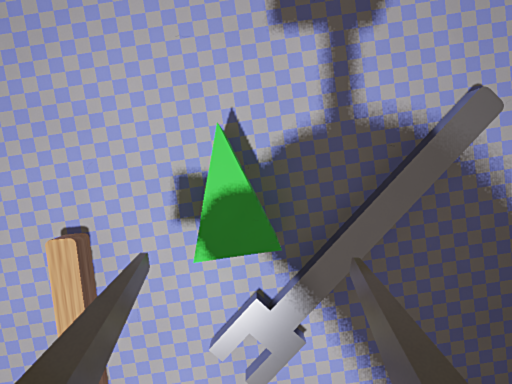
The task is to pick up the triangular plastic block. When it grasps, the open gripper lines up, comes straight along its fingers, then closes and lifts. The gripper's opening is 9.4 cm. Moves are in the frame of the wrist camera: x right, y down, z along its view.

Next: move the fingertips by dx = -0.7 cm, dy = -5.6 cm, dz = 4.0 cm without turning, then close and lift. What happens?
It's held firmly, and lifts cleanly.

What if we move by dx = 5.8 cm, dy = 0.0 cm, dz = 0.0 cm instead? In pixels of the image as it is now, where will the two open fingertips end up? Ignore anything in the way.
(274, 259) and (475, 264)

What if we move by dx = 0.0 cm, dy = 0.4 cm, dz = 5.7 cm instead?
(179, 246) and (323, 250)

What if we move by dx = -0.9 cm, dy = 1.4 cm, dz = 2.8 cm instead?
(151, 273) and (319, 277)

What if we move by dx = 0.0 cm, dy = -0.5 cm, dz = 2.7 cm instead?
(166, 240) and (335, 244)

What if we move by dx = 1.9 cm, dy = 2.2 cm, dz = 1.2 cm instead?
(194, 298) and (379, 302)

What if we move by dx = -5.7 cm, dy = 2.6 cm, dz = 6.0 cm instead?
(94, 279) and (236, 282)

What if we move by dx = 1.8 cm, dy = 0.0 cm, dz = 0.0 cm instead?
(187, 259) and (388, 264)

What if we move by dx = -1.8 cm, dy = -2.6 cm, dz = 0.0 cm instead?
(111, 203) and (313, 209)
